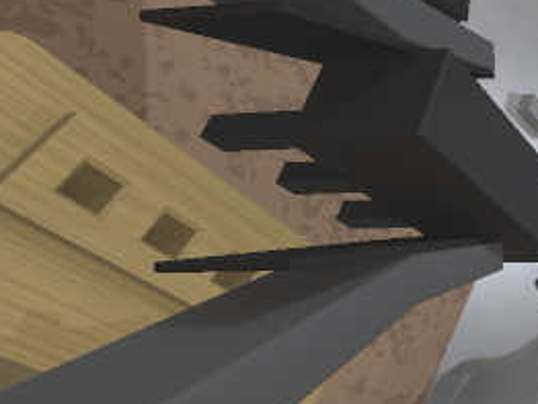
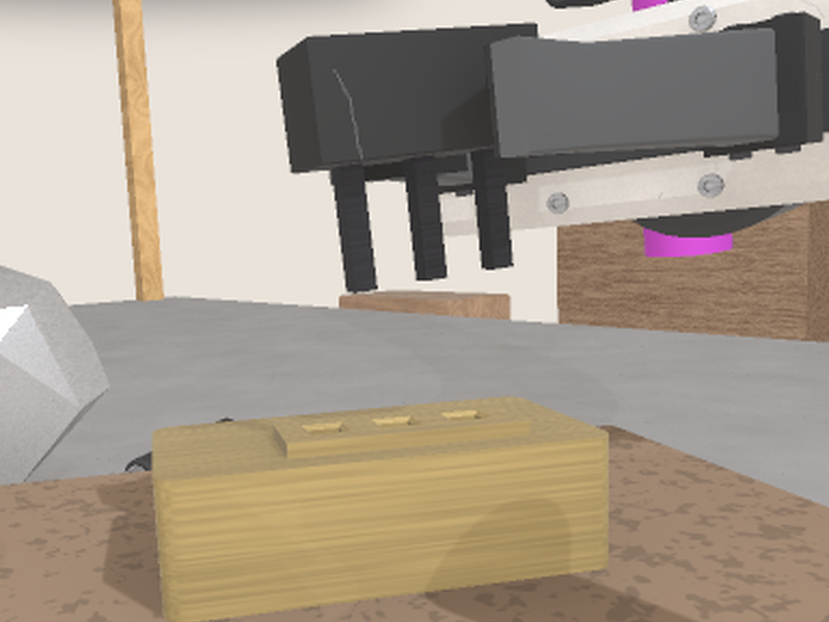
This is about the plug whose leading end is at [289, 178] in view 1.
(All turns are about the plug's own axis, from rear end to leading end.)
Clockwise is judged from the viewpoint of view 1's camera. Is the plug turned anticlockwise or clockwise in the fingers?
clockwise
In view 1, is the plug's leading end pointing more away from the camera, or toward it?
away
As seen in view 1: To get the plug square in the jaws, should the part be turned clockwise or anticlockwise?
anticlockwise
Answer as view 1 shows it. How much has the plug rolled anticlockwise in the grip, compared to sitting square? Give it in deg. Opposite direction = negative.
-29
